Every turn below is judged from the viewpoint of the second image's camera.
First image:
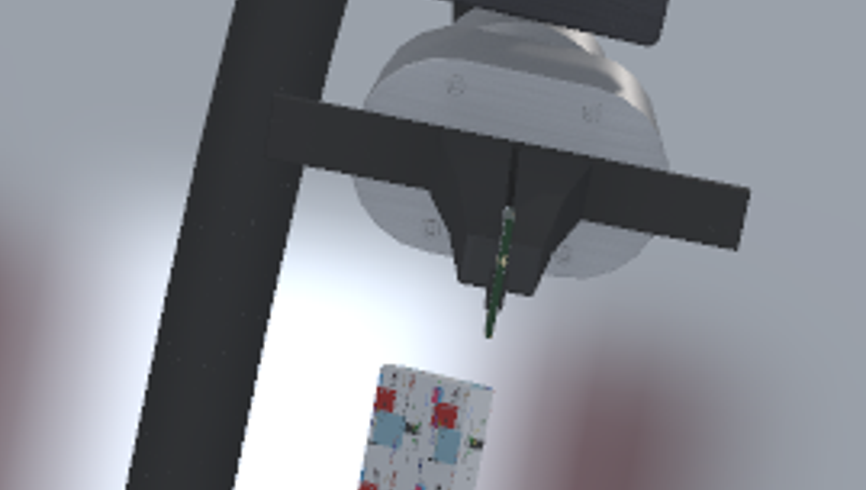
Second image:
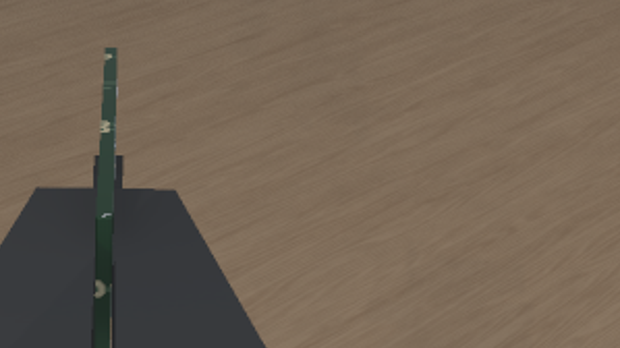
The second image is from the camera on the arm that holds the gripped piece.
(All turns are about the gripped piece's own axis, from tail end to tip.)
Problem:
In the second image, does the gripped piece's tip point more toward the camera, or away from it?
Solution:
away
